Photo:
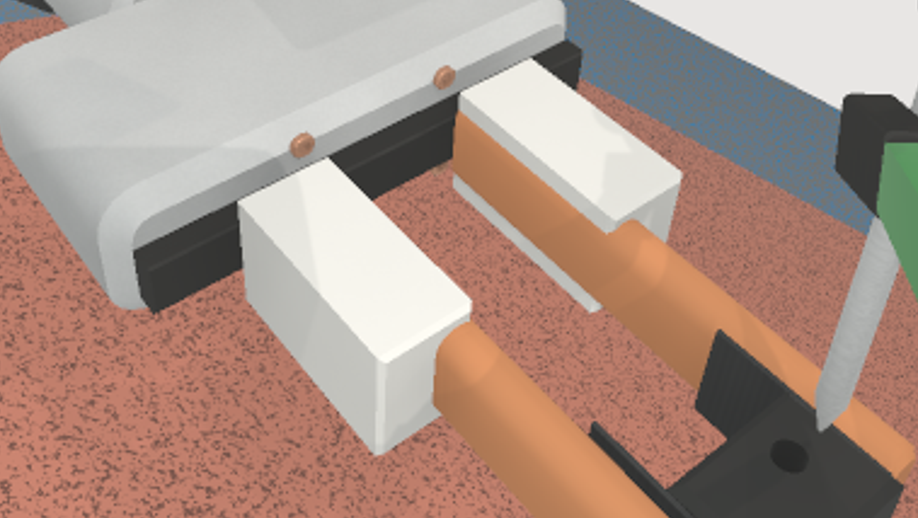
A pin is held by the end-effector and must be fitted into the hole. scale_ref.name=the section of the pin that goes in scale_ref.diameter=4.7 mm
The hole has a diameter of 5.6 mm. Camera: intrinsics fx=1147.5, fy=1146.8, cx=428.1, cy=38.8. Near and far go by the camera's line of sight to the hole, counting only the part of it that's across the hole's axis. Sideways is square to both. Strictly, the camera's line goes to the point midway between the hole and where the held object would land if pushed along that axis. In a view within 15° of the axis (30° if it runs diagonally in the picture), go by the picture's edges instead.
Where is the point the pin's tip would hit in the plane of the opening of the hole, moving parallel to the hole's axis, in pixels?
[818, 436]

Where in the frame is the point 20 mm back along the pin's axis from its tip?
[852, 338]

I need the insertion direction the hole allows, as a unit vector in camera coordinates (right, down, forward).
[-0.01, 0.81, 0.58]

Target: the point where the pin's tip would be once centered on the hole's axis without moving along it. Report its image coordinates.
[791, 449]

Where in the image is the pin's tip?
[820, 429]

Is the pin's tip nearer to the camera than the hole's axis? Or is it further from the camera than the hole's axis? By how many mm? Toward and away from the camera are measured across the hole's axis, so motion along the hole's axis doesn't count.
5 mm further

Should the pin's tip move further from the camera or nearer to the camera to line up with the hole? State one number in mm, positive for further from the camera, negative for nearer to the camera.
-5

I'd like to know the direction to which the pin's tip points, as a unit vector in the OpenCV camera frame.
[-0.02, 0.82, 0.58]

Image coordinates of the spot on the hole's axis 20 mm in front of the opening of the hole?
[818, 366]
